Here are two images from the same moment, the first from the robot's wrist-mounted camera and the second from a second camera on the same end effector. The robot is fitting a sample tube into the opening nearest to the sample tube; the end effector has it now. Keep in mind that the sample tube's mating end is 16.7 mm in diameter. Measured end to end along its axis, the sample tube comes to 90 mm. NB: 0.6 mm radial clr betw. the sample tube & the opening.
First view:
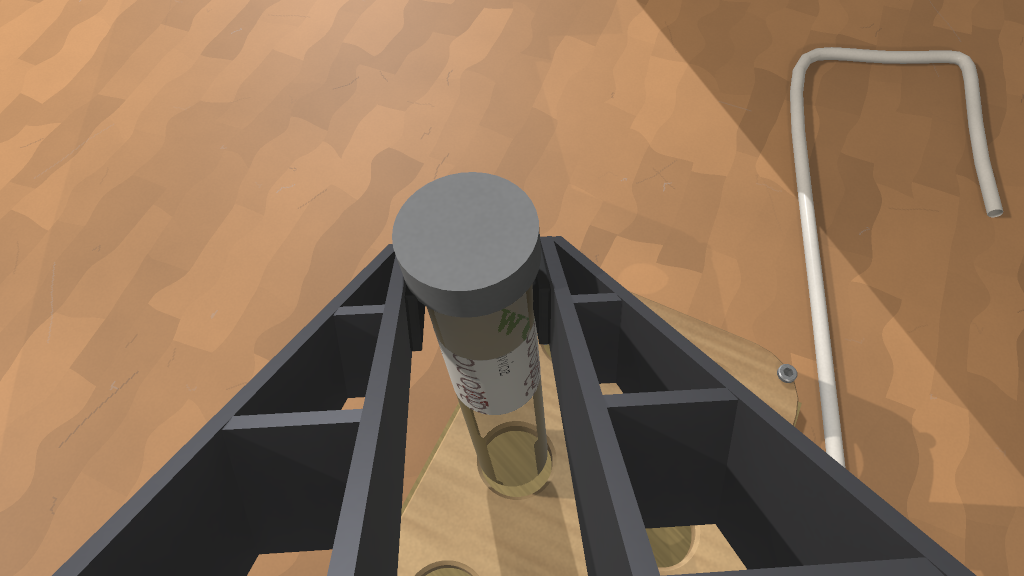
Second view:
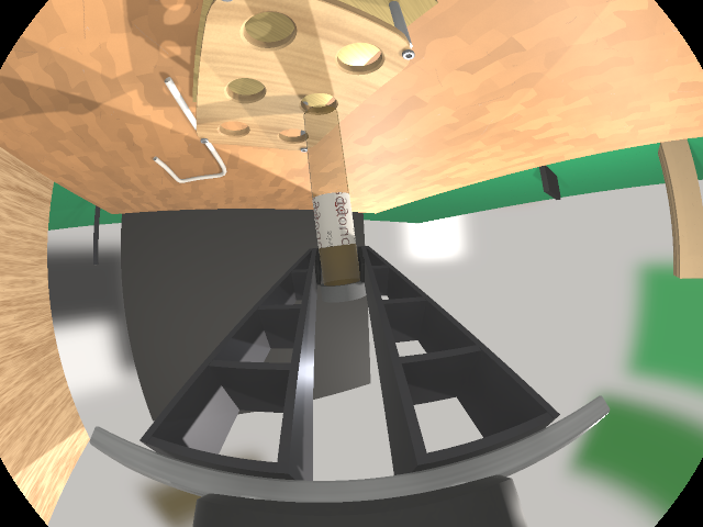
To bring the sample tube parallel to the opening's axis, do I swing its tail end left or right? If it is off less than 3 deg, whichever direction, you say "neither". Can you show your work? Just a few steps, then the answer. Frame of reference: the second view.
Tip at [320, 112]
50 mm back along its center line: [332, 209]
If it were straight, that would be at [322, 208]
The difference has a component of 10.1 px right
At about 2.26 px/mm, that's 10.1 / 2.26 = 4.5 mm
Its tail end leans asin(4.5 / 50) = 5° that way, so its tip points left
Answer: left
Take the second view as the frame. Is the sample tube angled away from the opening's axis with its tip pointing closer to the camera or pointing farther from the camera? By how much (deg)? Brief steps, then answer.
If it were straight, the sample tube would be seen about 56° from end-on
It's seen about 59° from end-on
Its tail end leans 59 - 56 = 3° farther from the camera, so its tip points closer to the camera
Answer: 3 deg closer
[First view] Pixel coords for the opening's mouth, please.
[516, 459]
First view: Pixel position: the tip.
[513, 453]
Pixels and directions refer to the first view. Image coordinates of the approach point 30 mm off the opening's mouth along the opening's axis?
[519, 418]
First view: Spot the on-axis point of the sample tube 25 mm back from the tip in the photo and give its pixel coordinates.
[504, 413]
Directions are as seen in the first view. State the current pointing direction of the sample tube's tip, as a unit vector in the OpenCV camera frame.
[0.07, 0.53, 0.84]
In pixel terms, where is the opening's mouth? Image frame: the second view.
[318, 104]
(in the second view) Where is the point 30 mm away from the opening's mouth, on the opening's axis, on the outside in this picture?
[318, 156]
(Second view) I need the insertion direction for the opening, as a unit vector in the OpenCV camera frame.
[-0.05, -1.00, -0.01]
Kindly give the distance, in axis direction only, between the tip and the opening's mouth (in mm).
5.2
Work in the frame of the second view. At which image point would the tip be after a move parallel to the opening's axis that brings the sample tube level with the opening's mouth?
[320, 104]
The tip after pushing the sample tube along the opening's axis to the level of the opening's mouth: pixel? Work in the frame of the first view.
[512, 459]
